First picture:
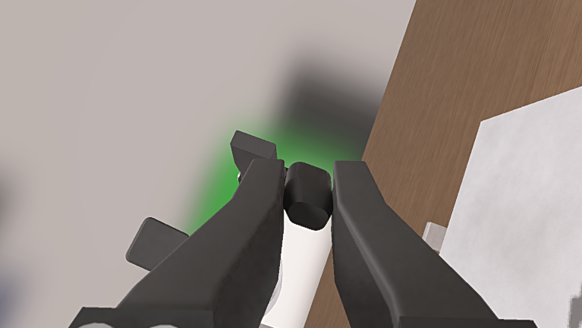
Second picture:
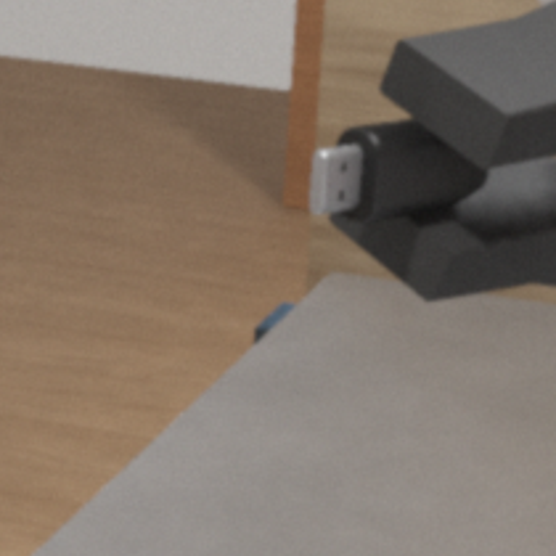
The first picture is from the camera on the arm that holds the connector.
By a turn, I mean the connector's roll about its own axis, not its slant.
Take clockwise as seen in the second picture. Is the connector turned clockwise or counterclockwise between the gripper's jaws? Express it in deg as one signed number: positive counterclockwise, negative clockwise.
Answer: 20.0
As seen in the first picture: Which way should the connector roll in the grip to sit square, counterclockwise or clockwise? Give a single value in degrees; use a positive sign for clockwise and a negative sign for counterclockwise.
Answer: -20.0
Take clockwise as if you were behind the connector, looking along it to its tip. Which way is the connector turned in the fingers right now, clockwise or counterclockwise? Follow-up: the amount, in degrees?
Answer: clockwise, 20.0°
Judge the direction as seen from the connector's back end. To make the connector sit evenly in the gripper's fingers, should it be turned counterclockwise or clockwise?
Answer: counterclockwise
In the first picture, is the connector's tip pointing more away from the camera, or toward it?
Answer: away
